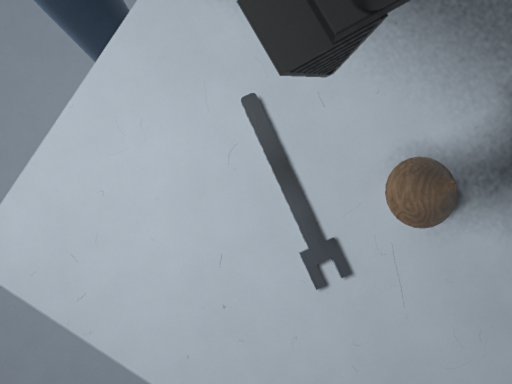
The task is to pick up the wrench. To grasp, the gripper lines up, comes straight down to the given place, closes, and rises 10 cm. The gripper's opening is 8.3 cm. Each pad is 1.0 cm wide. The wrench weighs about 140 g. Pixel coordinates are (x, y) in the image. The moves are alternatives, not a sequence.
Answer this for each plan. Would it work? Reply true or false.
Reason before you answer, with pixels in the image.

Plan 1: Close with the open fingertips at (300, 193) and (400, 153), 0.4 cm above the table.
Way in: a finger hits the wrench at (303, 199).
Answer: false

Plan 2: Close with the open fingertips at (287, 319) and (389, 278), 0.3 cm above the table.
Way in: clear.
Between the pads: nothing. They close 0.8 cm to the side of it.
Answer: false
